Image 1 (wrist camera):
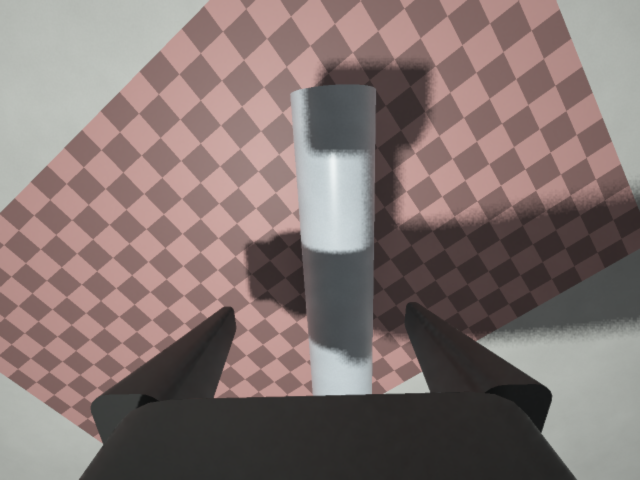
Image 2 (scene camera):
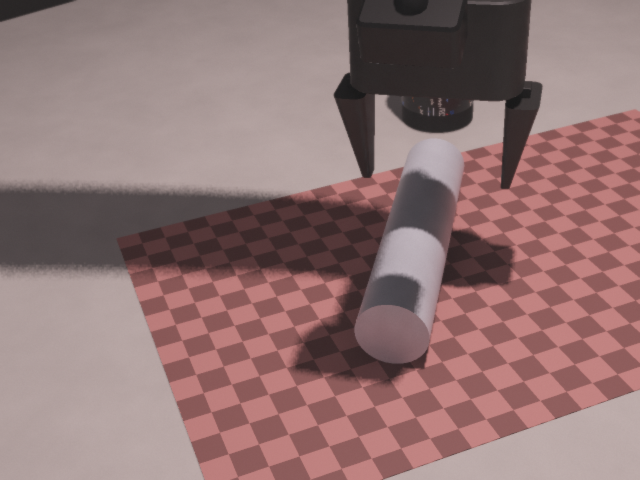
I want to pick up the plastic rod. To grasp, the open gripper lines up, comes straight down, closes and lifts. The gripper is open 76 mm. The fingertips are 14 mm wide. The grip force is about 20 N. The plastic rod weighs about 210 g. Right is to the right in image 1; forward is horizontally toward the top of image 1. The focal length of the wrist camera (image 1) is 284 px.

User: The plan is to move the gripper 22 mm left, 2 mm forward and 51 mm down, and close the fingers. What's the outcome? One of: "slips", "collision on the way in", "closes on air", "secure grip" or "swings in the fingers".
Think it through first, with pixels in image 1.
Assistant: Open fingertips: [220, 268] and [344, 265]
Their height above the table: 11 mm
Way in: a finger hits the plastic rod at [349, 295].
Answer: collision on the way in

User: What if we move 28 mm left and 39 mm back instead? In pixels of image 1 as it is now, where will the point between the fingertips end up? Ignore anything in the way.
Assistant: [263, 384]

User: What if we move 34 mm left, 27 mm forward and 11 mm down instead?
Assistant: [245, 251]

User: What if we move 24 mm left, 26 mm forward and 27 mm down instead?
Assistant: [272, 241]

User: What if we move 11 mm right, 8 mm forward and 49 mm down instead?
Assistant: [337, 258]
